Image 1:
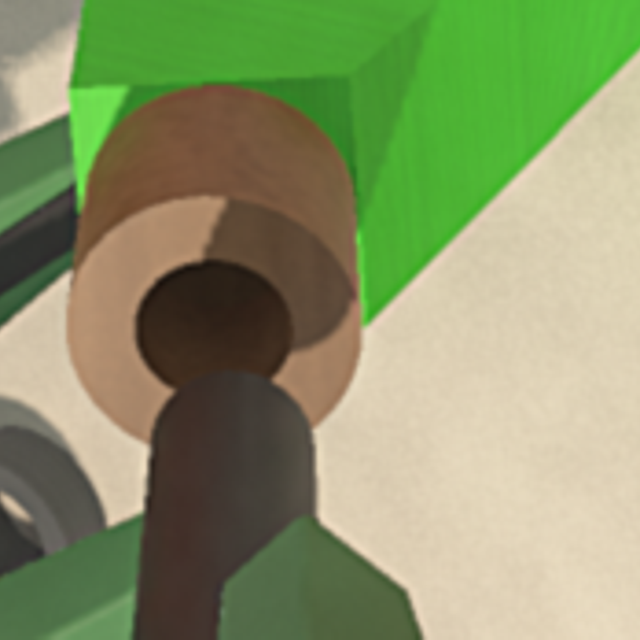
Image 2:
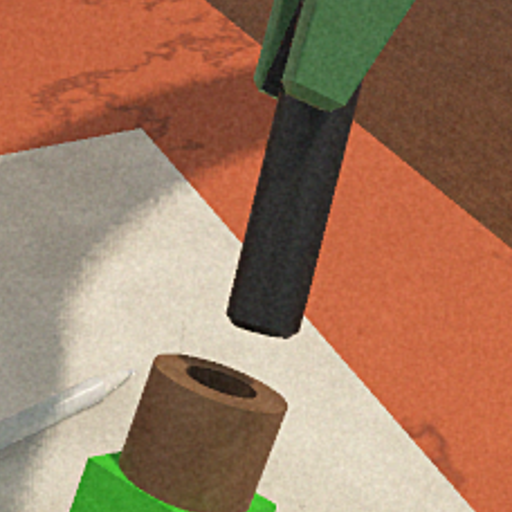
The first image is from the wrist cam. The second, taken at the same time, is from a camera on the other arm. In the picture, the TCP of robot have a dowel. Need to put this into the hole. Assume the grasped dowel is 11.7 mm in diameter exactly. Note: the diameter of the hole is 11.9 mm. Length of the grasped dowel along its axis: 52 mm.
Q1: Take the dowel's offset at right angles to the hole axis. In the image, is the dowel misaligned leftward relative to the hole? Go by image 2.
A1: No
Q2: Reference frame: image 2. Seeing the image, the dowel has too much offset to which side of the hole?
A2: The right
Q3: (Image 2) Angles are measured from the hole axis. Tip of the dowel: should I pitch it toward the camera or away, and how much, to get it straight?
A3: Away, 4°
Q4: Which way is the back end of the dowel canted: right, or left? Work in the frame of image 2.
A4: It's canted left.
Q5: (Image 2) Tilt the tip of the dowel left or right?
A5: Left
